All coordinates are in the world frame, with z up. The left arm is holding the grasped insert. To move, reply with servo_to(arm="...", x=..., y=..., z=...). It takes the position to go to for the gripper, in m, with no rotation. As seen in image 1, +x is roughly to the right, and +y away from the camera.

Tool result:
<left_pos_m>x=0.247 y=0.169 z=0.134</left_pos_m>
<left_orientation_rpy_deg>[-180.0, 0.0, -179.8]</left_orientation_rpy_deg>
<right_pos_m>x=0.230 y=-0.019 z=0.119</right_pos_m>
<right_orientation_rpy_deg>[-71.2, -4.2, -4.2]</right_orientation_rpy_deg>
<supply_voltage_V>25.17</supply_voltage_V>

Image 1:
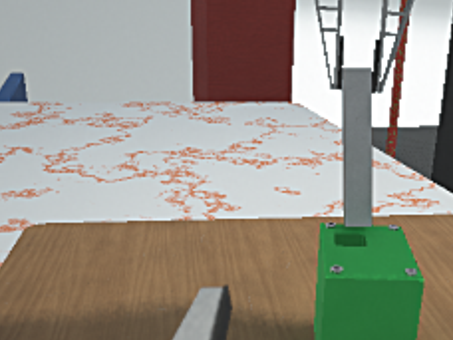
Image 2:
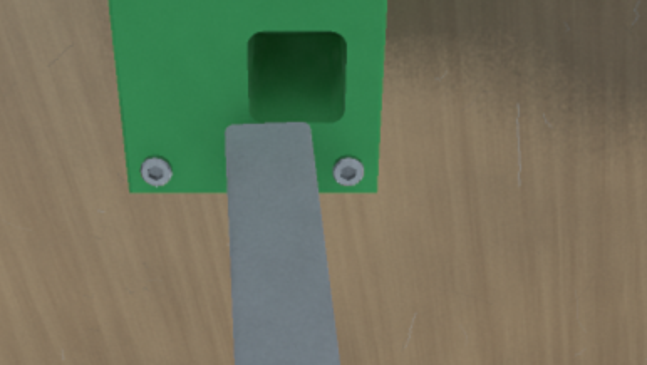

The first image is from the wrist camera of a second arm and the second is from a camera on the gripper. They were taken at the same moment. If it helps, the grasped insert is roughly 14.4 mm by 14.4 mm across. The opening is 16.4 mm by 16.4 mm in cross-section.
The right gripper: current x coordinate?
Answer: 0.230
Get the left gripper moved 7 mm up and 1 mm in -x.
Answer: servo_to(arm="left", x=0.246, y=0.169, z=0.141)
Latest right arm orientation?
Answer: [-71.2, -4.2, -4.2]
